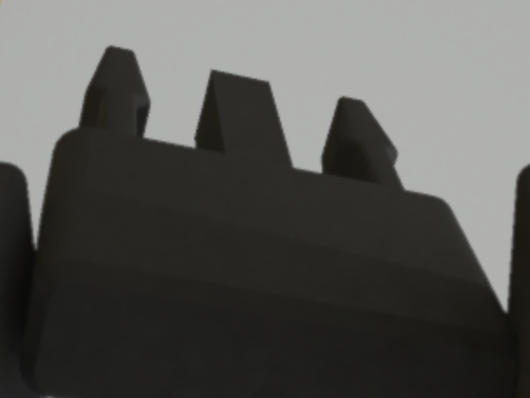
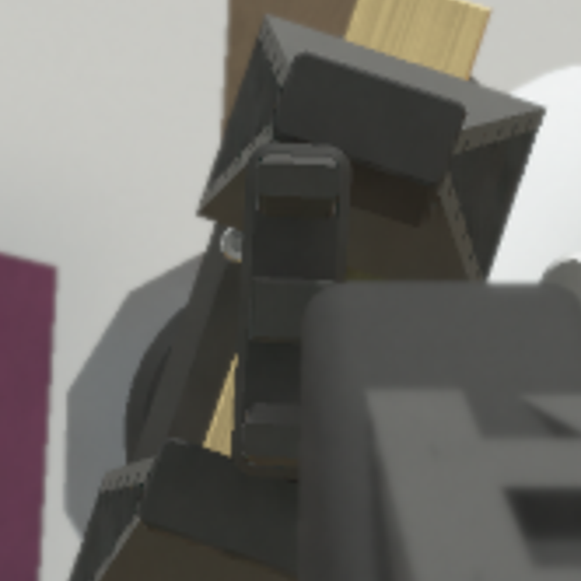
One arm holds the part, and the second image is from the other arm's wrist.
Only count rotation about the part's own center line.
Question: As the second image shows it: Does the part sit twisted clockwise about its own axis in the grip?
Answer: no
